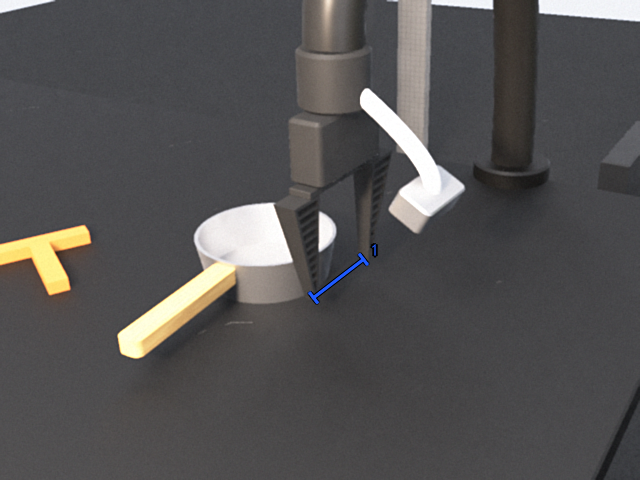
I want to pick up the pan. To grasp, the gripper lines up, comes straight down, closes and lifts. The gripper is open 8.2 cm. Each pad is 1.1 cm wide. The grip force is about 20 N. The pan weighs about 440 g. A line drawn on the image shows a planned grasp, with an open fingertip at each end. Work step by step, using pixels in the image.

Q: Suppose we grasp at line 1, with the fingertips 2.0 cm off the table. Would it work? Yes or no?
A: Open fingertips: (313, 297) and (363, 259)
Way in: clear.
Between the pads: nothing. They close 1.3 cm to the side of it.
Answer: No
